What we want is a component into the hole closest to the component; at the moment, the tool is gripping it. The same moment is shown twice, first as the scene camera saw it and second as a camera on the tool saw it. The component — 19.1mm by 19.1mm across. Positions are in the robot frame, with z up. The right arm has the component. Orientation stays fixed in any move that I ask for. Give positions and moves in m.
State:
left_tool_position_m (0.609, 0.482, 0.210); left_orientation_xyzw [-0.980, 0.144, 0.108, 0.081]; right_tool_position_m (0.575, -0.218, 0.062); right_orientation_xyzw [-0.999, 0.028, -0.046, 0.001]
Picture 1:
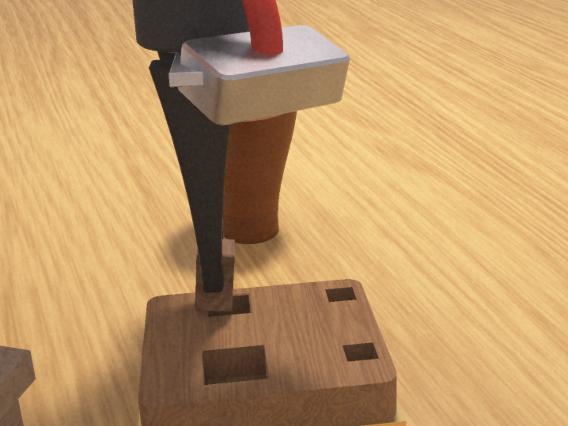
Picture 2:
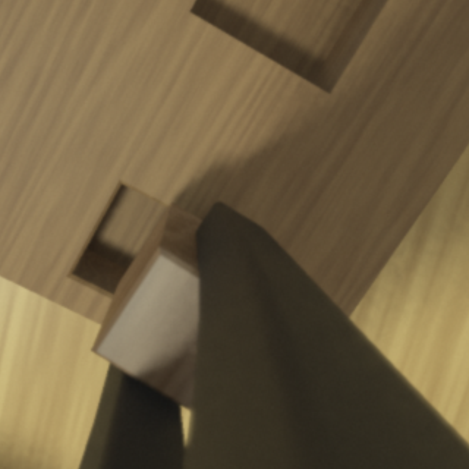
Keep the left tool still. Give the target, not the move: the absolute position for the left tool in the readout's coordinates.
(0.609, 0.482, 0.210)
